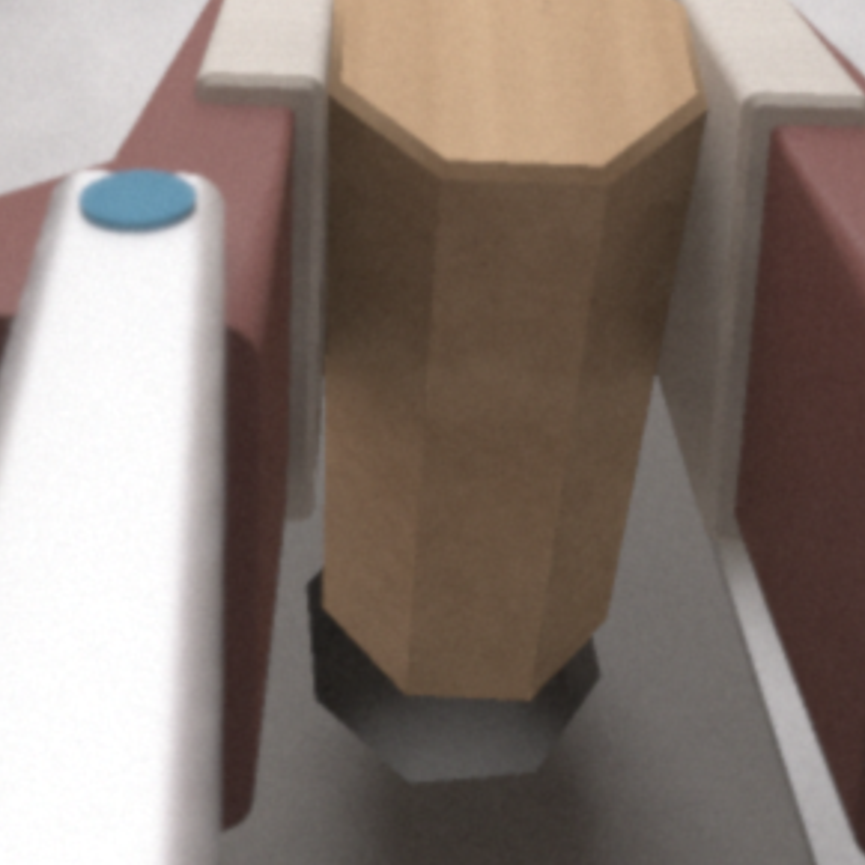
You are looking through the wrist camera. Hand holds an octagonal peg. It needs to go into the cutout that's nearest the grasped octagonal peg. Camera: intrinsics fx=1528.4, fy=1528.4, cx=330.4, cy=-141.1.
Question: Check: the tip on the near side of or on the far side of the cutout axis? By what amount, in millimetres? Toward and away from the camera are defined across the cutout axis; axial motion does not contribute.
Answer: 0.4 mm to the near side
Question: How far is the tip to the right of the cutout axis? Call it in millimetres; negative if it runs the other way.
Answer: 0.5
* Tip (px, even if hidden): (462, 563)
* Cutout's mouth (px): (450, 629)
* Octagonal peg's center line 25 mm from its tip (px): (483, 349)
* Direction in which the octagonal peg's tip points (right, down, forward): [-0.01, 0.83, 0.56]
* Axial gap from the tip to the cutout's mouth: 9.9 mm
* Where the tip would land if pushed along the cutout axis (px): (455, 635)
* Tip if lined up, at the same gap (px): (456, 557)
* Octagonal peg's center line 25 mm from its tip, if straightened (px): (483, 349)
